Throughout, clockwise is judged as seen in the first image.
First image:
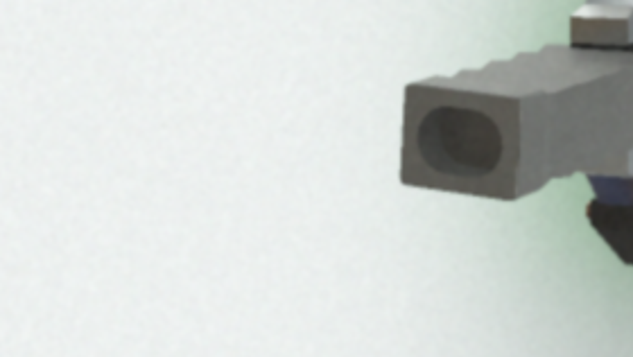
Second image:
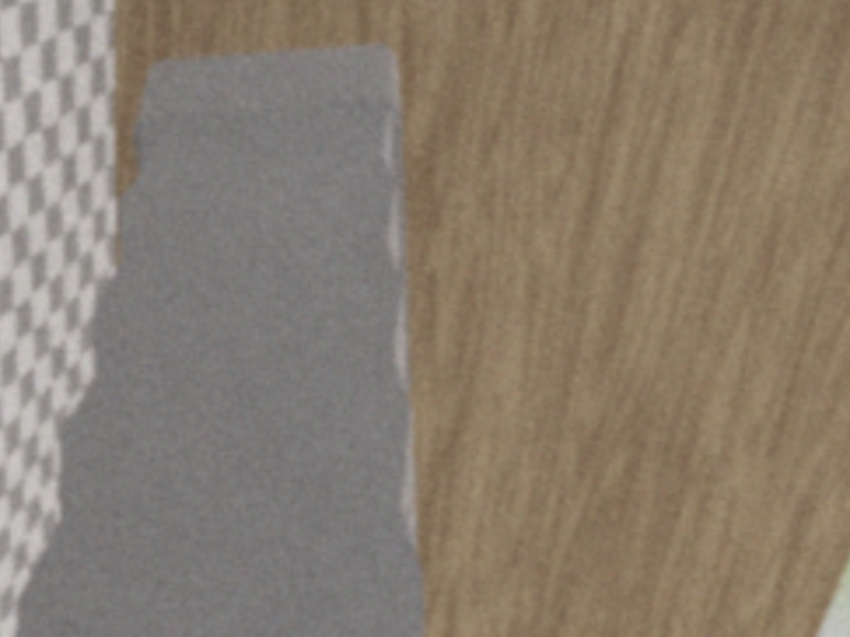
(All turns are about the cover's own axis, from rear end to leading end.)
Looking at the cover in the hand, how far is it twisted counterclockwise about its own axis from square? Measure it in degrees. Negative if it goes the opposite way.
-4
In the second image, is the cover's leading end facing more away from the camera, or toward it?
Away
